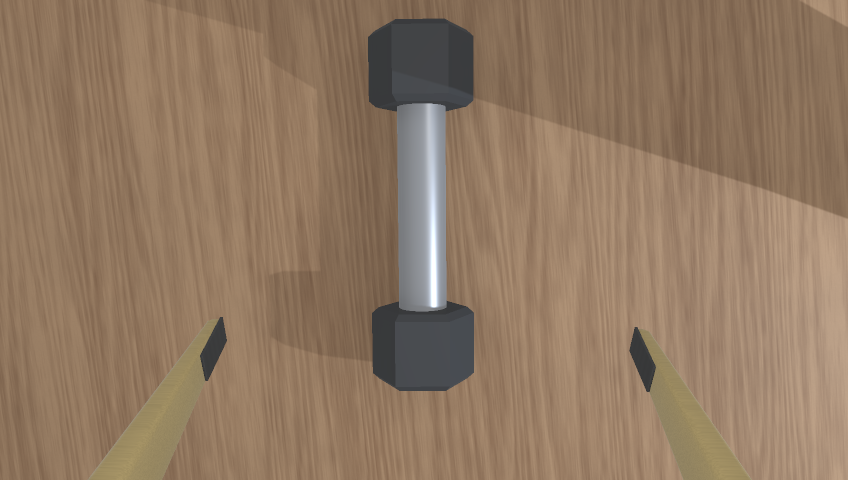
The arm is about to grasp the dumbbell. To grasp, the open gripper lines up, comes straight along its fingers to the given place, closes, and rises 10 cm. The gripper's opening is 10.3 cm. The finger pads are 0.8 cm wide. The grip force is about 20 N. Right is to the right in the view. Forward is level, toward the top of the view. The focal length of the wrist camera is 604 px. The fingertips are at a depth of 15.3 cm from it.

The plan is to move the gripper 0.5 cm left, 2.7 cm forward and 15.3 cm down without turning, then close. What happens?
It's held firmly, and lifts cleanly.

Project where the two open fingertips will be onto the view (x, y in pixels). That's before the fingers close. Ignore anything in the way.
(317, 207) and (522, 212)

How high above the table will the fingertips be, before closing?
2.2 cm

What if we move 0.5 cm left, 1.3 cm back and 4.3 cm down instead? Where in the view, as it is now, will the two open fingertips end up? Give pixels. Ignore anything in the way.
(256, 337) and (572, 345)
